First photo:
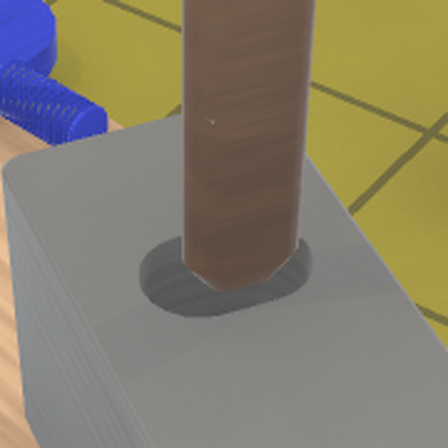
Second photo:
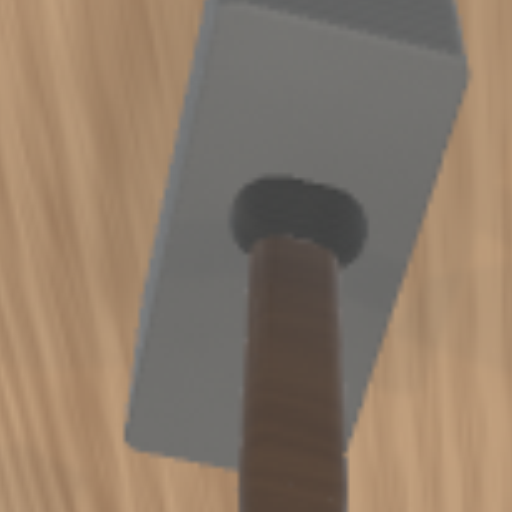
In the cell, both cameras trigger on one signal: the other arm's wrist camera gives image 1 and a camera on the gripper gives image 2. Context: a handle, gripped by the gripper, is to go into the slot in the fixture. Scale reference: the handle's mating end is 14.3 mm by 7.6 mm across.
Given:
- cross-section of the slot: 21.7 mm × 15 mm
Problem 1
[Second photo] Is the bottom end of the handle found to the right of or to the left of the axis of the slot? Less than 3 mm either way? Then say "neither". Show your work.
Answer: Leading end at [294, 251], slot at [298, 225]
Gap along the axis ≈ 1.7 mm
Pushed straight in, it lands at [294, 245]
Its miss has a component of 4.1 px left
Scale that way ≈ 6.44 px/mm
Offset = 4.1 / 6.44 = 0.6 mm
Answer: neither
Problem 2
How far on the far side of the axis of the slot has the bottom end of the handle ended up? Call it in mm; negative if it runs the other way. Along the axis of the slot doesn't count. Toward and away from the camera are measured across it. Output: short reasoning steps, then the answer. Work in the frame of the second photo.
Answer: The second photo: leading end at [294, 251], slot at [298, 225]
The first photo: leading end at [239, 274], slot at [226, 267]
Let g be the gap along the axis, d the offset away from the second photo's camera, and s the offset to the right in the second photo
s ≈ -0.6 mm
In the second photo it looks 3.8 mm out along the axis: 0.47 g + 0.88 d = 3.8
In the first photo it looks -0.7 mm out along the axis: 0.76 g - 0.51 d + 0.41 s = -0.7
Solving: g = 1.7 mm, d = 3.4 mm
Answer: 3.4
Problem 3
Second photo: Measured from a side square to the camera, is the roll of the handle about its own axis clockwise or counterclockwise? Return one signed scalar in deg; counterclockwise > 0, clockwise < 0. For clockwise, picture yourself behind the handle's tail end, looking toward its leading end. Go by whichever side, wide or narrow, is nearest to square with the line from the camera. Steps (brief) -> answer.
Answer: Across its leading end, its midline runs from [268, 245] to [321, 257]
Square to the camera, that would run from [267, 250] to [322, 251]
So it's rolled about 14° clockwise
Answer: -14
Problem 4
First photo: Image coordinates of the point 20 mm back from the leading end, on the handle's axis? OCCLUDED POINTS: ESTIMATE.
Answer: [244, 135]
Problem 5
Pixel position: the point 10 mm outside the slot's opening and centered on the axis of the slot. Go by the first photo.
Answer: [227, 201]
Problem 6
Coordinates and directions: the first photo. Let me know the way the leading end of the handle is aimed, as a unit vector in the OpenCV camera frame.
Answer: [0.03, 0.61, 0.79]
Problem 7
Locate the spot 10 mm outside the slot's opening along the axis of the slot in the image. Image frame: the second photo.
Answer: [298, 257]
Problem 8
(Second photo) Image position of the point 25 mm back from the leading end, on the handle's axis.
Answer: [294, 337]
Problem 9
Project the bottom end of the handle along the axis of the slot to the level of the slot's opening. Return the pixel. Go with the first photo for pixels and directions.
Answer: [239, 285]
